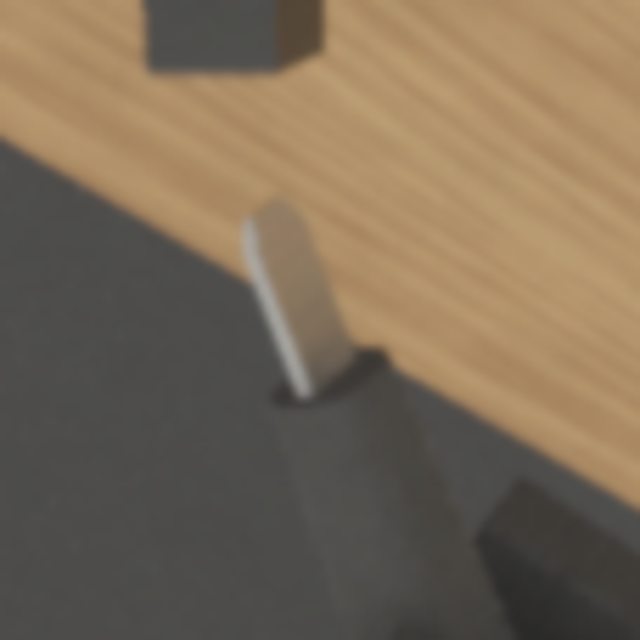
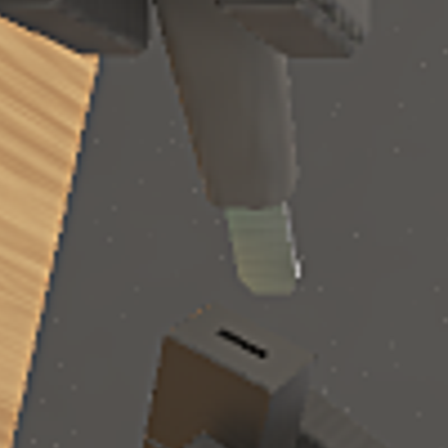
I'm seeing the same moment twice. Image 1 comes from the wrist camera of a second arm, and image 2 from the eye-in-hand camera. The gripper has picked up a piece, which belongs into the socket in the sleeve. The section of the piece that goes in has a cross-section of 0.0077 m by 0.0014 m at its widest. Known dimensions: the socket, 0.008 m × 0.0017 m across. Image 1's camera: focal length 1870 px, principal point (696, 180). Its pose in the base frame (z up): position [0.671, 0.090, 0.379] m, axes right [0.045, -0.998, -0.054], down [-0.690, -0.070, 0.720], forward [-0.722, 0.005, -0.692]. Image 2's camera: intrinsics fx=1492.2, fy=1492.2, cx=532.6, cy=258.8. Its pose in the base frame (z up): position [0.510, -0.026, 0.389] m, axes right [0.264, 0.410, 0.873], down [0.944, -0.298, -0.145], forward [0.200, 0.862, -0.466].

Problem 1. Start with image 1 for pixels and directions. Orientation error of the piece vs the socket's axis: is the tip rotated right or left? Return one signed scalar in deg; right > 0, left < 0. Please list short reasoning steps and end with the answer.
Tip at (263, 207)
30 mm back along its center line: (372, 485)
If it were straight, that would be at (277, 525)
The difference has a component of 97.3 px right
At about 10.75 px/mm, that's 97.3 / 10.75 = 9.1 mm
Its back end leans asin(9.1 / 30) = 18° that way, so its tip points left
Answer: -18

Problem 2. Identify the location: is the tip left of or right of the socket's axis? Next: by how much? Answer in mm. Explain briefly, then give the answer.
Tip at (263, 207), socket at (240, 64)
Gap along the axis ≈ 12.4 mm
Pushed straight in, it lands at (257, 69)
Its miss has a component of 16.8 px right
Scale that way ≈ 11.33 px/mm
Offset = 16.8 / 11.33 = 1.5 mm
Answer: 1.5 mm right

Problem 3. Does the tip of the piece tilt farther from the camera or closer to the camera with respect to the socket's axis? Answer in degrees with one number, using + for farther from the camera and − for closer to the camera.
-8

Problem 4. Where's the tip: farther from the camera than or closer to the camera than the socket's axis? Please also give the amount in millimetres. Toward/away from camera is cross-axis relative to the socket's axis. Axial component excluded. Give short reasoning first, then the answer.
Image 1: tip at (263, 207), socket at (240, 64)
Image 2: tip at (271, 291), socket at (242, 343)
Let g be the gap along the axis, d the offset away from image 1's camera, and s the offset to the right in image 1
s ≈ 1.5 mm
In image 1 it looks 12.8 mm out along the axis: 0.99 g - 0.11 d = 12.8
In image 2 it looks 2.3 mm across the axis (right is positive): -0.73 d - 0.69 s = 2.3
Solving: g = 12.4 mm, d = -4.6 mm
Answer: 4.6 mm closer

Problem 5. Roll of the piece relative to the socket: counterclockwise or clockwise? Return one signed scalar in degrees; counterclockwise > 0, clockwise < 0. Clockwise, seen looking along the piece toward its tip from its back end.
22
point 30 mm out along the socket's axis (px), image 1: (255, 383)
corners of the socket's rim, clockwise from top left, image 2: (215, 333), (222, 328), (269, 353), (262, 358)
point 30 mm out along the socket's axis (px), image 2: (283, 159)
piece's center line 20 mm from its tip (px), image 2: (249, 169)
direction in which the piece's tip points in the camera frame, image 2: [0.03, 0.78, 0.63]
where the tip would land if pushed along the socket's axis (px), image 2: (255, 364)

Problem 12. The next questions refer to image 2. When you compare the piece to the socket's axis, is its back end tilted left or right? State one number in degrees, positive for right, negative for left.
-18

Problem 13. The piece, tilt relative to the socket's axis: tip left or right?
right
